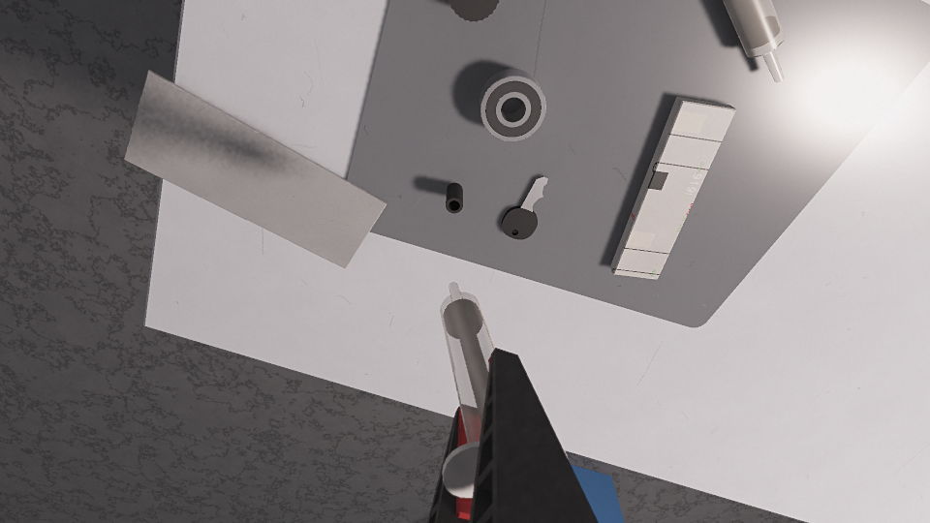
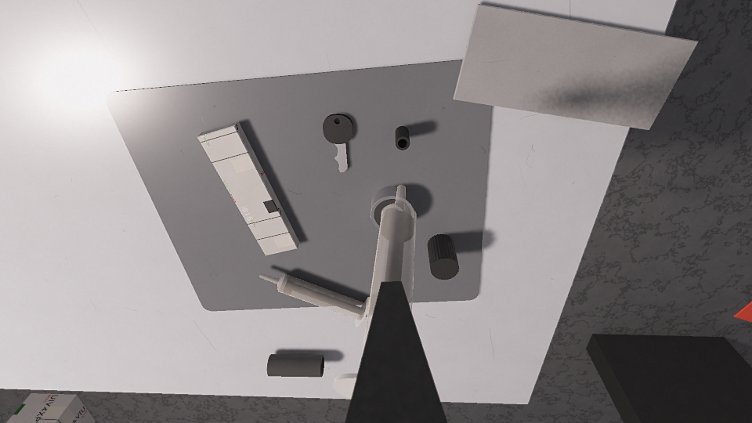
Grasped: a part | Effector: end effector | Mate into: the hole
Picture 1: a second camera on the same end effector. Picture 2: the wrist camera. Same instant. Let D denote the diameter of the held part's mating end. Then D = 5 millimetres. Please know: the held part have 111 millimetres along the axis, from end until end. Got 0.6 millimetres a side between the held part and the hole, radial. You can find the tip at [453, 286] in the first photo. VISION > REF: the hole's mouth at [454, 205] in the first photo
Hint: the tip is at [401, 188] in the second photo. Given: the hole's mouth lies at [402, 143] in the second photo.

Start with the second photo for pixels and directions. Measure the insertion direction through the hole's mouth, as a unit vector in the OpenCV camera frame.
[0.03, -0.54, 0.84]
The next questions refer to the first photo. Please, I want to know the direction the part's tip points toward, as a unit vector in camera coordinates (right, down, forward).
[-0.16, -0.43, 0.89]
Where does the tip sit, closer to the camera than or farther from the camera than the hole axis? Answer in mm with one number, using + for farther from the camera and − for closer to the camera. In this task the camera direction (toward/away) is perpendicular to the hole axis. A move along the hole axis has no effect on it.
+4.5
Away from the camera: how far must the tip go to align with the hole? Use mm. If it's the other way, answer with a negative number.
-4.5
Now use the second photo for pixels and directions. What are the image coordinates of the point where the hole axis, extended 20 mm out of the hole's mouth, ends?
[403, 156]
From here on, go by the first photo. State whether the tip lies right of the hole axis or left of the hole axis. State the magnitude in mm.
Right, 0.6 mm
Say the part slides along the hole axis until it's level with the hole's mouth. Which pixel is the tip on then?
[455, 213]
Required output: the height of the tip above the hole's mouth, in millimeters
65.1 mm
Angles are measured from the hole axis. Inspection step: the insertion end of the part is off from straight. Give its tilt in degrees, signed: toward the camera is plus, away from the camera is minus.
-9°
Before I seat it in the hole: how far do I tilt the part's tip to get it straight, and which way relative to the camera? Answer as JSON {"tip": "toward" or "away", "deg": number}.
{"tip": "toward", "deg": 9}
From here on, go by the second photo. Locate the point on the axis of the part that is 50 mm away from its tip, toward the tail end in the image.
[393, 270]
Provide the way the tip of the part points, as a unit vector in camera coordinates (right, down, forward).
[0.11, -0.69, 0.71]
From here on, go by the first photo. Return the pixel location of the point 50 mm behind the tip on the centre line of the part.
[473, 357]
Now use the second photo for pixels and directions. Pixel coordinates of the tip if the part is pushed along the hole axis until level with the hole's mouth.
[399, 137]
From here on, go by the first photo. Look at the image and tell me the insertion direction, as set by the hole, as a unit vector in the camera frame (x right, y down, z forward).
[0.00, -0.56, 0.83]
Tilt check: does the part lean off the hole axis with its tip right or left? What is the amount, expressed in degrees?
Left, 9°
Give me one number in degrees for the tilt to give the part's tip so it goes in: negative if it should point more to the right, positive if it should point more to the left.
-9°
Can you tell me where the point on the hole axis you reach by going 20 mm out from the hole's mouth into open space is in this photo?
[453, 224]
